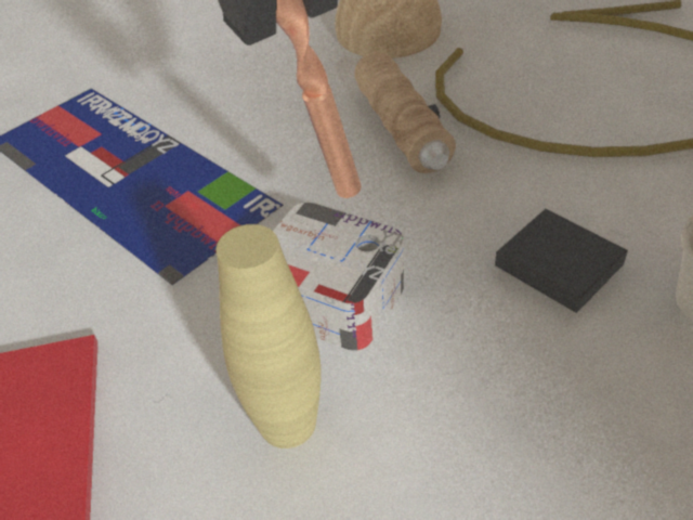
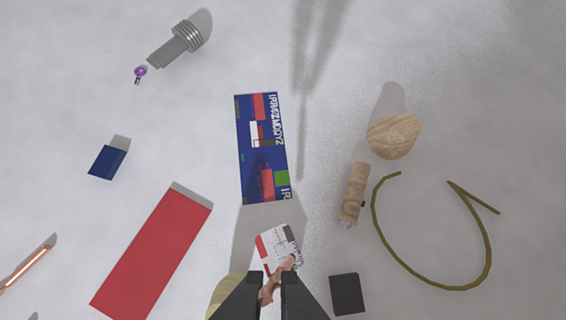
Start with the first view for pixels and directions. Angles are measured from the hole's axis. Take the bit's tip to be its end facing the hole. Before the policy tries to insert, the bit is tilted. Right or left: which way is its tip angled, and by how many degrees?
Right, 10 degrees
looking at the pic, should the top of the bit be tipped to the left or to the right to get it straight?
right
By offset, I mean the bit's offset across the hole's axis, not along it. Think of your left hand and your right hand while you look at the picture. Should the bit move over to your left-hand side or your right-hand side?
It should move over to the right-hand side.
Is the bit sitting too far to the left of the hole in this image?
Yes
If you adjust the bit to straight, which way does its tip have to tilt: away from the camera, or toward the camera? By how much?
Toward the camera, 7 degrees
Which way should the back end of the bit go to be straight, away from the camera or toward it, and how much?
Away from the camera, 7 degrees.
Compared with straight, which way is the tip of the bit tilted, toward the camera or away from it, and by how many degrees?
Away from the camera, 7°
